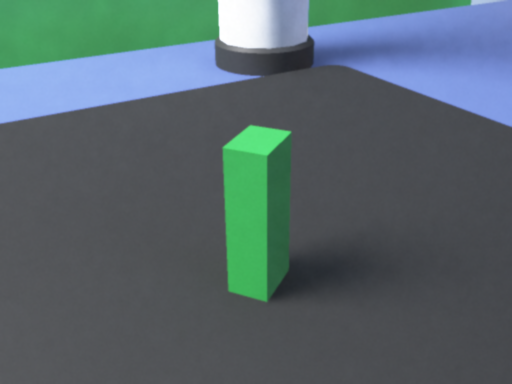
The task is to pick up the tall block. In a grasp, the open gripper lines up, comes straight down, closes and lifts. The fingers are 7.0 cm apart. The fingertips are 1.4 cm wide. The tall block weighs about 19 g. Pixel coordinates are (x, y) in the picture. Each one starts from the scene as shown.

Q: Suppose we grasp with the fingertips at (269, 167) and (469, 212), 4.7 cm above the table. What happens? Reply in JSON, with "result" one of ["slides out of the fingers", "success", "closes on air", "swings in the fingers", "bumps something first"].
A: {"result": "bumps something first"}

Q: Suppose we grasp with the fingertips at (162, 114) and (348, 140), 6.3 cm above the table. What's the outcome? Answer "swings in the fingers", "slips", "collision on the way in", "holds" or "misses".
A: misses

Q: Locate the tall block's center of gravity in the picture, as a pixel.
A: (258, 214)

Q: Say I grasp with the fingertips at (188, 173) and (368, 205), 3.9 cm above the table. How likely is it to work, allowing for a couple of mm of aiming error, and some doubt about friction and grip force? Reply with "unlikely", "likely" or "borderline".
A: likely

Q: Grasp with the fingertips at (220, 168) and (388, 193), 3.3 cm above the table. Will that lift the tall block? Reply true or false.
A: false
